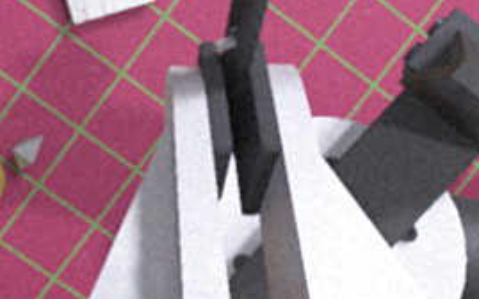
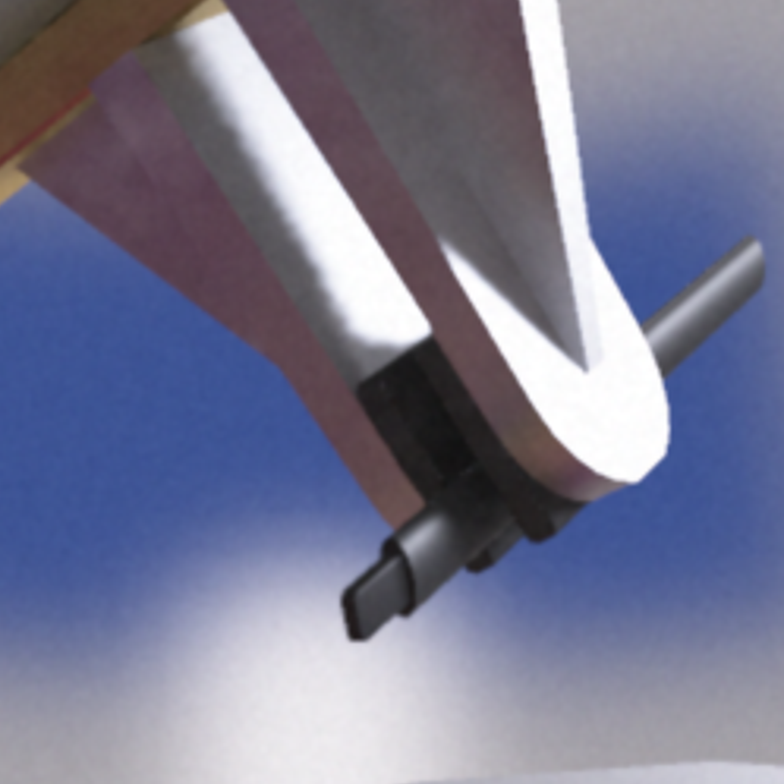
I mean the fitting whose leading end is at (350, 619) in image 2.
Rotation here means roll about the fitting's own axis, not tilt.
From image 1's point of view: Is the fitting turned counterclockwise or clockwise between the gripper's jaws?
counterclockwise
